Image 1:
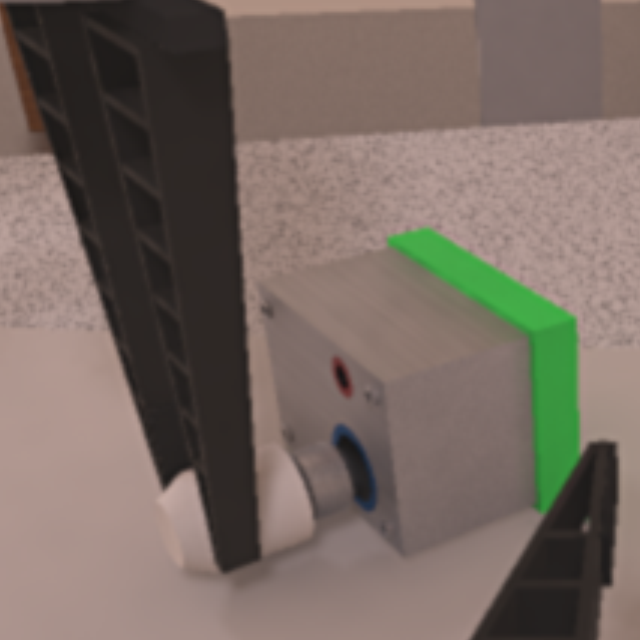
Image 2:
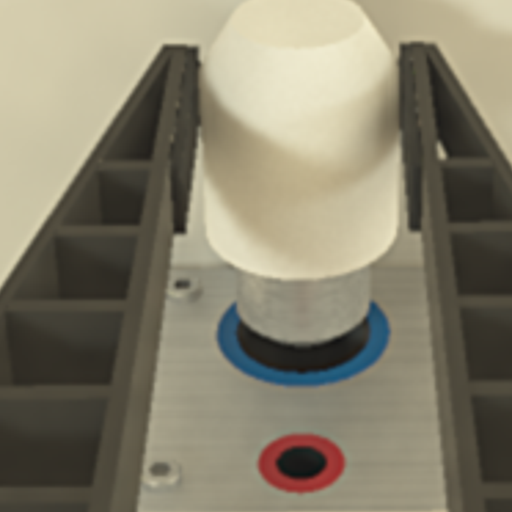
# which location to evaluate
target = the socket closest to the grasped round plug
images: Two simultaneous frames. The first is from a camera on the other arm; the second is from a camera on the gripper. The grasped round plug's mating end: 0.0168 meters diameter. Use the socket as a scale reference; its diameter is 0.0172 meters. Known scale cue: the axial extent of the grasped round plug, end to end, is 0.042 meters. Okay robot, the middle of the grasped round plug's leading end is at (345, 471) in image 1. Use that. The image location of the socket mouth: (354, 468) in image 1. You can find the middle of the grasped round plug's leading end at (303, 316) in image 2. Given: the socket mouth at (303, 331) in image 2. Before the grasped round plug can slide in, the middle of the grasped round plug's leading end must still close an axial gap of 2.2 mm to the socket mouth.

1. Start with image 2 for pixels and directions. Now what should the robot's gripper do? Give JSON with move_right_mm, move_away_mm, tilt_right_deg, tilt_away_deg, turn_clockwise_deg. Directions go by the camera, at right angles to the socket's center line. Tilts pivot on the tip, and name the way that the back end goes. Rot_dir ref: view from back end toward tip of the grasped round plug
{"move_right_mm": 0.0, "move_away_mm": -0.2, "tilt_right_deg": 0, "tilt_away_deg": 0, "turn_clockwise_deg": 0}
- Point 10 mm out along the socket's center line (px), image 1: (315, 482)
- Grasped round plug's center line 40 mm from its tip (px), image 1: (177, 531)
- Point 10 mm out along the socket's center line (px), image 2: (302, 266)
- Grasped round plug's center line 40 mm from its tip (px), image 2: (298, 33)
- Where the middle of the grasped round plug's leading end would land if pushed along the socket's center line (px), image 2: (303, 330)
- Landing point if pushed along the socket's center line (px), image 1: (354, 468)
